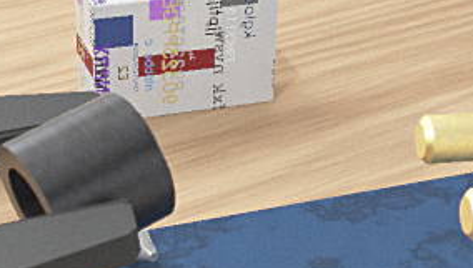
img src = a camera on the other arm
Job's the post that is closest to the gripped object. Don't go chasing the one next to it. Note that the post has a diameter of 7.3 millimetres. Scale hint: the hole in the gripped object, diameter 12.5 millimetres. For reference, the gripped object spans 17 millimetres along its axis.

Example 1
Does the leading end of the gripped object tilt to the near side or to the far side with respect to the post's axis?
far side
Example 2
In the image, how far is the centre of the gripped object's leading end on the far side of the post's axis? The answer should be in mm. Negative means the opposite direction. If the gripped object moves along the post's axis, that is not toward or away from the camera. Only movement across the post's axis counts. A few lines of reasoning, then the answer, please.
Leading end at (139, 153), post at (420, 140)
Gap along the axis ≈ 43.1 mm
Pushed straight on, it lands at (432, 135)
Its miss has a component of 12.3 px to the near side
Scale that way ≈ 2.16 px/mm
Offset = 12.3 / 2.16 = 5.7 mm
Answer: -5.7
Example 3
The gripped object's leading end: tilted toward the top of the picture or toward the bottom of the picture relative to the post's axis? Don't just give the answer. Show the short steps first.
Leading end at (139, 153)
10 mm back along its center line: (78, 185)
If it were straight, that would be at (68, 158)
The difference has a component of 27.5 px toward the bottom of the picture
At about 7.27 px/mm, that's 27.5 / 7.27 = 3.8 mm
Its back end leans asin(3.8 / 10) = 22° that way, so its leading end points toward the top of the picture
Answer: up
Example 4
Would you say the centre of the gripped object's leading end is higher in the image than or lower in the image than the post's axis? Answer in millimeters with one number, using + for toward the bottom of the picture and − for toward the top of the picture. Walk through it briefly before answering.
Leading end at (139, 153), post at (420, 140)
Gap along the axis ≈ 43.1 mm
Pushed straight on, it lands at (432, 135)
Its miss has a component of 4.1 px toward the top of the picture
Scale that way ≈ 6.79 px/mm
Offset = 4.1 / 6.79 = 0.6 mm
Answer: -0.6
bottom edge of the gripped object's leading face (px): (167, 214)
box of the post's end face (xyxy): [414, 122, 426, 158]
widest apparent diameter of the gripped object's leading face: 137 px
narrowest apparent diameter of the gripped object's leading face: 43 px
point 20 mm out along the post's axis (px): (291, 148)
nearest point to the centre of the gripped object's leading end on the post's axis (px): (135, 158)
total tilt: 26°
